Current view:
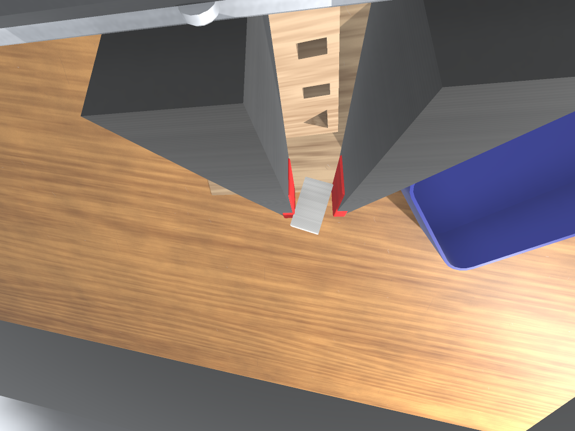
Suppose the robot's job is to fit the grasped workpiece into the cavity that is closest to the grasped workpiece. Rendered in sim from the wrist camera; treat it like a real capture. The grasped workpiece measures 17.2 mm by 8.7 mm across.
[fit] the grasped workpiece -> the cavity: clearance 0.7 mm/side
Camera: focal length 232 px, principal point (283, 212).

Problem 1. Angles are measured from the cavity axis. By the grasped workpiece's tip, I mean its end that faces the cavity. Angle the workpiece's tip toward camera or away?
away

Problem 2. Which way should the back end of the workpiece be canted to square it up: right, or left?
It should be canted right.
